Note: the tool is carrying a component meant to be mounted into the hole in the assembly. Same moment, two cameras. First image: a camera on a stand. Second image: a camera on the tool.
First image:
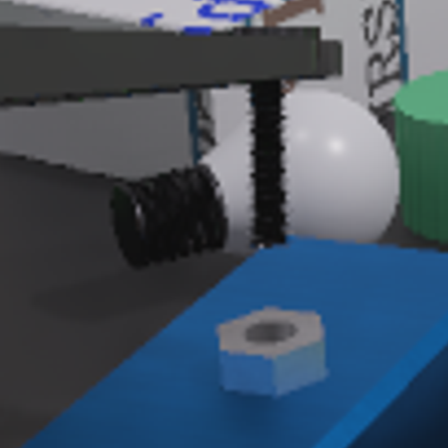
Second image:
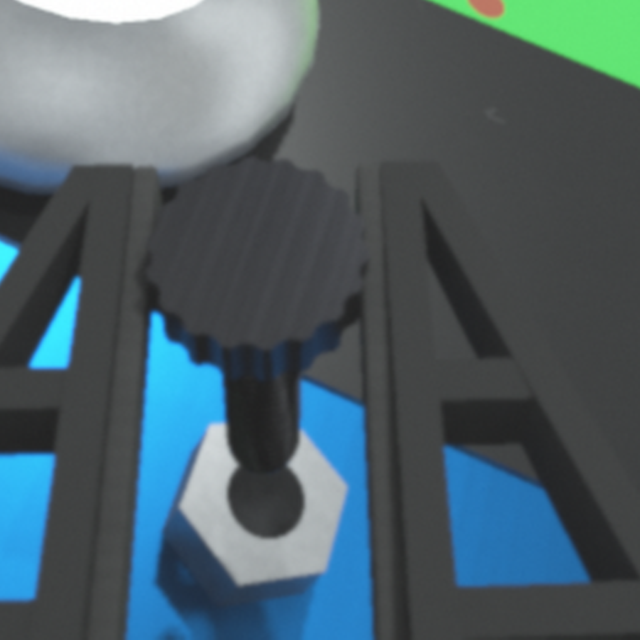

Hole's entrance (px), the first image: [270, 332]
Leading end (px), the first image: [269, 246]
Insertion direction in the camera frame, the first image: [0.06, 0.96, 0.29]
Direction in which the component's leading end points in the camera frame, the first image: [0.02, 1.00, -0.05]
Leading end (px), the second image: [263, 439]
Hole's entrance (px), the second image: [266, 496]
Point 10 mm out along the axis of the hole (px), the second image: [315, 438]
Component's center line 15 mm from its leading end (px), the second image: [260, 327]
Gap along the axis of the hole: 8.7 mm
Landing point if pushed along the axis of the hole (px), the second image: [223, 490]
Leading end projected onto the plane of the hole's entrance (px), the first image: [276, 319]
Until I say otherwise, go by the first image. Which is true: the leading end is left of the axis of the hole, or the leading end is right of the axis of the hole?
Right
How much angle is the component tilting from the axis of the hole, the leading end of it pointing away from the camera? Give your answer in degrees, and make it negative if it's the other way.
-19.3
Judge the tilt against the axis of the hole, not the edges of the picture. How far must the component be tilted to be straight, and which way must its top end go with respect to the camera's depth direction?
19.3 degrees, top end toward the camera
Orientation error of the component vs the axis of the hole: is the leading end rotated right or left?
Left
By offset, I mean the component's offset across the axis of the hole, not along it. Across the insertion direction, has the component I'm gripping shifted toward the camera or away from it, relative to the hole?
It has shifted away from the camera.
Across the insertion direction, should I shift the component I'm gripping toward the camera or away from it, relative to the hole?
I should shift it toward the camera.
